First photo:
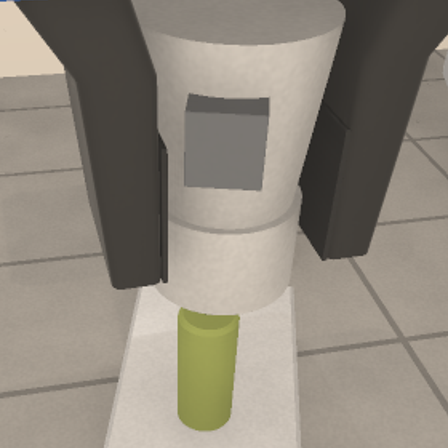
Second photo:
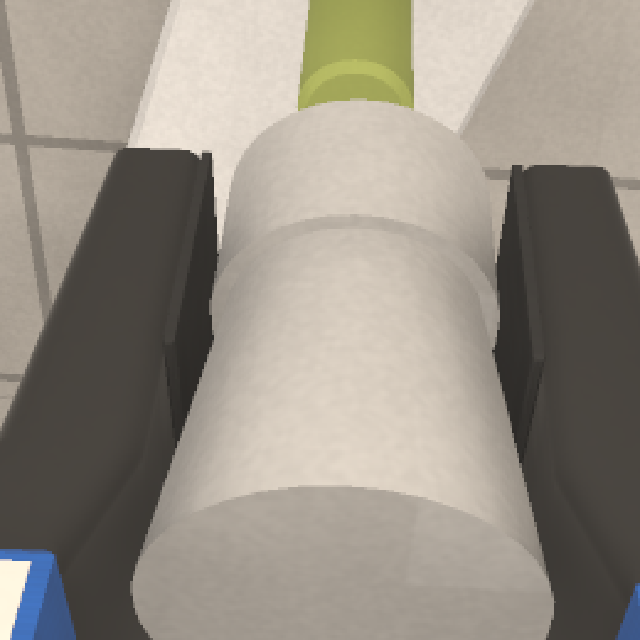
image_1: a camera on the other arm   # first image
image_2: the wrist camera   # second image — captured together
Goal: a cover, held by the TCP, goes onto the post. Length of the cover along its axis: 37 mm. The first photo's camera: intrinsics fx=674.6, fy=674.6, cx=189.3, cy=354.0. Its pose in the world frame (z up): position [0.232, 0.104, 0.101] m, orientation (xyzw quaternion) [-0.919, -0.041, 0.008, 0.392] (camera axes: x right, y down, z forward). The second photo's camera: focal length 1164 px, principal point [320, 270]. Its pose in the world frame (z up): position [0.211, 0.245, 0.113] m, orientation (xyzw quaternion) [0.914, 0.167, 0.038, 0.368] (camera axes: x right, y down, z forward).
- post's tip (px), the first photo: [208, 312]
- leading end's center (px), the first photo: [219, 271]
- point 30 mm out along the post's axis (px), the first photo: [217, 140]
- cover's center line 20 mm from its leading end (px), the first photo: [227, 148]
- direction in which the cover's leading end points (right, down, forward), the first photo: [-0.02, 0.72, 0.69]
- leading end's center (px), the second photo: [359, 205]
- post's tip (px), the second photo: [354, 114]
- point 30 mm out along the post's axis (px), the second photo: [341, 371]
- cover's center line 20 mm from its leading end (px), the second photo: [351, 389]
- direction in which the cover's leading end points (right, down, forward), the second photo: [0.05, -0.68, 0.73]
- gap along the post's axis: 9.8 mm
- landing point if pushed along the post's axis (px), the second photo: [362, 133]
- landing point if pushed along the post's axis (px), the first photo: [216, 319]

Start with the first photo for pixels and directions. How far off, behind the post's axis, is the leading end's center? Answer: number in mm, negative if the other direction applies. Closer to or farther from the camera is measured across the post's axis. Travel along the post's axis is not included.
-1.7

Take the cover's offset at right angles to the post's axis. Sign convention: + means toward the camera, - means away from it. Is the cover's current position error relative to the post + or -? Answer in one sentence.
The error is +.

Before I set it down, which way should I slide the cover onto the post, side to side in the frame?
Left
